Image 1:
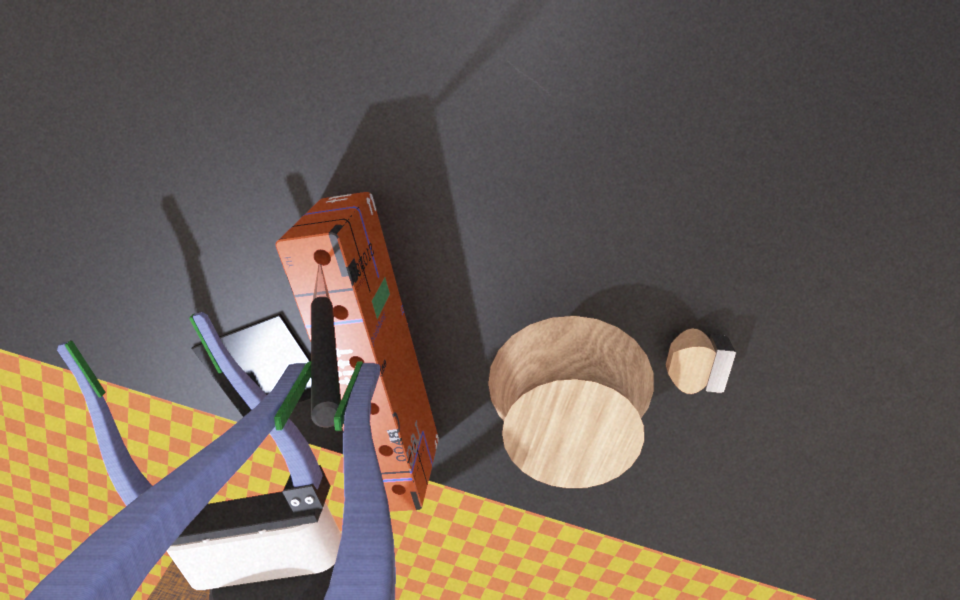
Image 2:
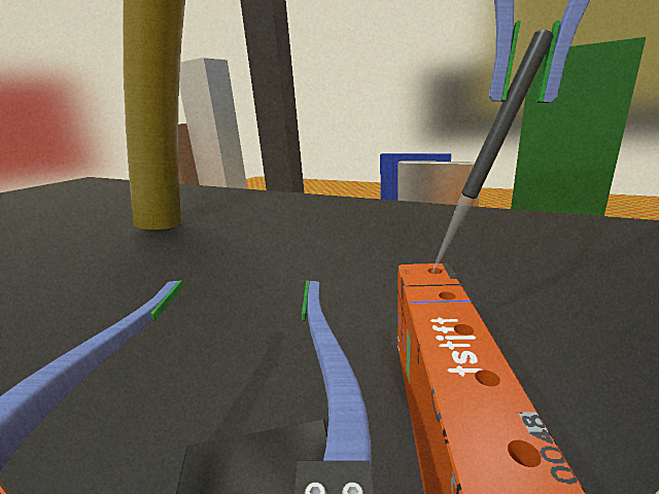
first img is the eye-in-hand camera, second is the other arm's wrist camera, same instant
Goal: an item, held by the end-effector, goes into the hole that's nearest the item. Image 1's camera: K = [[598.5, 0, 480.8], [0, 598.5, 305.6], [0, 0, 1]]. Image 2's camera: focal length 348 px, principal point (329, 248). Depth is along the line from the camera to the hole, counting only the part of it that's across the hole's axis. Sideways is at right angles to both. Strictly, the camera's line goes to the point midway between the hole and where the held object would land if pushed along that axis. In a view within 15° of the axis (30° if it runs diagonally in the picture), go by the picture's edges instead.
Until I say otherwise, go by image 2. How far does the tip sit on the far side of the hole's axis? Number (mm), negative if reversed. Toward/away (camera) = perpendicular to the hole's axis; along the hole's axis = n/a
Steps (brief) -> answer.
Image 2: tip at (432, 272), hole at (435, 270)
Image 1: tip at (319, 265), hole at (322, 257)
Let g be the gap along the axis, d the offset away from image 2's camera, and s the offset to the right in image 2
s ≈ -1.2 mm
In image 2 it looks -1.1 mm out along the axis: 0.9 g + 0.43 d = -1.1
In image 1 it looks 3.3 mm out along the axis: 0.52 g - 0.67 d - 0.53 s = 3.3
Solving: g = 0.5 mm, d = -3.6 mm
=> -3.6
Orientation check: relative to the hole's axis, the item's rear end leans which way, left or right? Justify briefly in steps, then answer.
Tip at (432, 272)
50 mm back along its center line: (472, 186)
If it were straight, that would be at (436, 182)
The difference has a component of 36.7 px right
At about 2.12 px/mm, that's 36.7 / 2.12 = 17.3 mm
Its rear end leans asin(17.3 / 50) = 20° that way, so its tip points left
=> right
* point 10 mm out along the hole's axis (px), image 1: (314, 267)
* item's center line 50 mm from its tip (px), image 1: (322, 310)
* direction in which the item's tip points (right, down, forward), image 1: [-0.25, -0.39, 0.88]
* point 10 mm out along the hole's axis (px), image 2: (435, 254)
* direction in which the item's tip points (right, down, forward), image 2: [-0.29, 0.88, 0.36]
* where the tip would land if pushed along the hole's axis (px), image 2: (432, 273)
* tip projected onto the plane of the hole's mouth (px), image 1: (320, 264)
